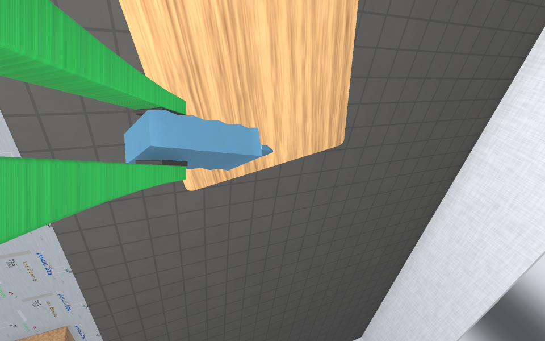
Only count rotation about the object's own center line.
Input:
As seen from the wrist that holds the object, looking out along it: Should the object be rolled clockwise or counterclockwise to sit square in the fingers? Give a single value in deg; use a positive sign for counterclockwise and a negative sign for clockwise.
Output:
-13.4
